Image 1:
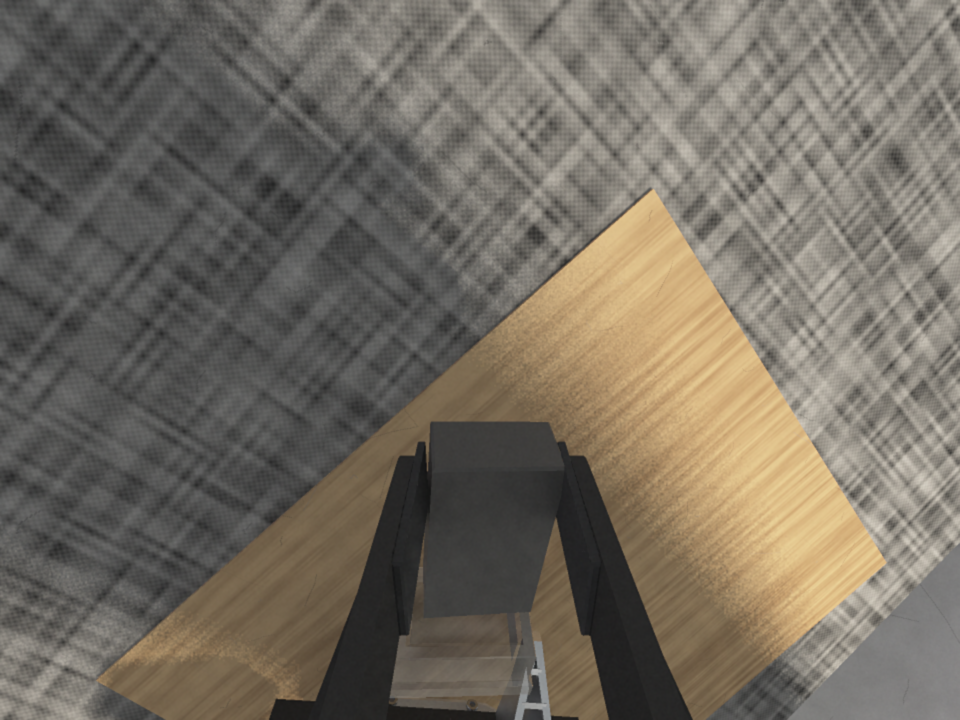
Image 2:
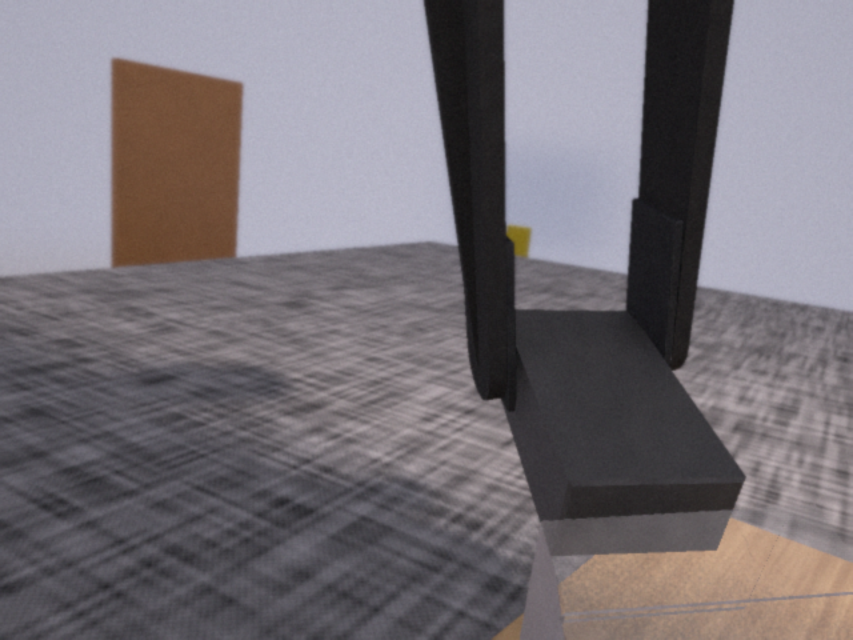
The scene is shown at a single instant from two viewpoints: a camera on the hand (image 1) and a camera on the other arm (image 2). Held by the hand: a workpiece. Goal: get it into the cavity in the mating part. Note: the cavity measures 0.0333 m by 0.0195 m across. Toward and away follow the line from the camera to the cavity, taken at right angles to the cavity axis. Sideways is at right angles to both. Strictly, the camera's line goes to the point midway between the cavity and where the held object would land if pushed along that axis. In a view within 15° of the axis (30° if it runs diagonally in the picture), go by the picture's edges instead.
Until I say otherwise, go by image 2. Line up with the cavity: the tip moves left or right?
Left
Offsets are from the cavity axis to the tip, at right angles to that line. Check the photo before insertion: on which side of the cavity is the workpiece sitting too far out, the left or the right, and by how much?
The right, 1.8 mm
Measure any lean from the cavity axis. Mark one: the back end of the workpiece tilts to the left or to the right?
left
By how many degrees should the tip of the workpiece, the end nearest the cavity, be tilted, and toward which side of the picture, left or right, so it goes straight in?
2° to the left
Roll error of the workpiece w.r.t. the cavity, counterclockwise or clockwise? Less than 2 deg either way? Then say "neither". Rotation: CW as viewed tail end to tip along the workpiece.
Counterclockwise
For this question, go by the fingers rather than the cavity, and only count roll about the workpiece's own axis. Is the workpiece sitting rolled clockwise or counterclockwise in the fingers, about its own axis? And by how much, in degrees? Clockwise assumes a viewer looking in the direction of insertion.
7 deg counterclockwise
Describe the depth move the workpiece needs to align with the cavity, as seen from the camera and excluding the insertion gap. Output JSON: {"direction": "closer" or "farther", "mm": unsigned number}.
{"direction": "closer", "mm": 1.7}
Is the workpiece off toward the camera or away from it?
away
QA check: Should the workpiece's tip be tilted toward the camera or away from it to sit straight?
The tip should be tilted 3° away from the camera.
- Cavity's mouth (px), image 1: (464, 608)
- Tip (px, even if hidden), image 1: (474, 587)
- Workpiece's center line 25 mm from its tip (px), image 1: (482, 534)
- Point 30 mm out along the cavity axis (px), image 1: (473, 554)
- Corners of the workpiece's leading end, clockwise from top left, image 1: (425, 565), (517, 561), (527, 611), (425, 617)
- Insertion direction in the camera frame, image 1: [-0.10, 0.83, 0.55]
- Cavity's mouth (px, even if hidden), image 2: (659, 572)
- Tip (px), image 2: (648, 520)
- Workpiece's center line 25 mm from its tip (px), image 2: (603, 429)
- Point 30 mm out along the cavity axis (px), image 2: (603, 442)
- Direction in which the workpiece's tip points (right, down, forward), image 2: [0.11, 0.51, -0.86]
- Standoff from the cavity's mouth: 0.0112 m
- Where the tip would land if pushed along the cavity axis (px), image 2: (672, 574)
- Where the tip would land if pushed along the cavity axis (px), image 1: (471, 606)
